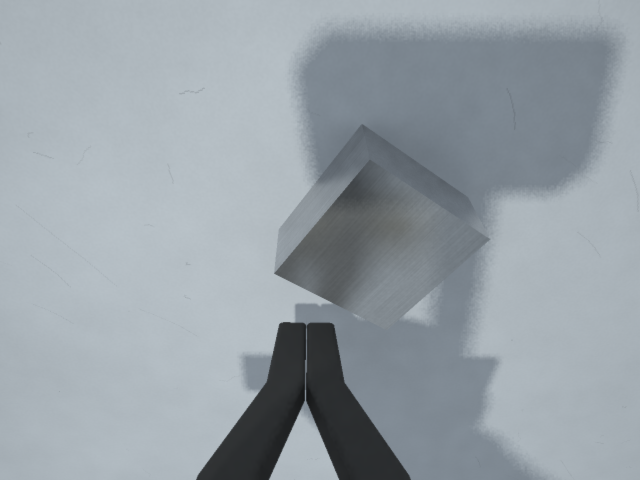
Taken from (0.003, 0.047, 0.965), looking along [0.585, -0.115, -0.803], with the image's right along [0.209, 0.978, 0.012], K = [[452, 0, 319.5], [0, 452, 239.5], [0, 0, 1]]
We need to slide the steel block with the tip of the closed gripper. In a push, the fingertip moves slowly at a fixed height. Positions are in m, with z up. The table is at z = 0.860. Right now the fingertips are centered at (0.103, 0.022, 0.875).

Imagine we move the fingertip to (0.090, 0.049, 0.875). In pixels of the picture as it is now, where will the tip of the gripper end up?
(389, 289)

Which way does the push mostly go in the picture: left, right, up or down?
right

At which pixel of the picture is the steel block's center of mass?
(375, 233)

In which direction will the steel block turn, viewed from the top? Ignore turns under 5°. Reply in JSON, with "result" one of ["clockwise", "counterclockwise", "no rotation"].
{"result": "counterclockwise"}

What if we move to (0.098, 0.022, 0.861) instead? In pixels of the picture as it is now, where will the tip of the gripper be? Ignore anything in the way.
(303, 292)

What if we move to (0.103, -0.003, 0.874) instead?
(227, 346)

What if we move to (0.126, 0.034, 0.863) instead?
(354, 347)
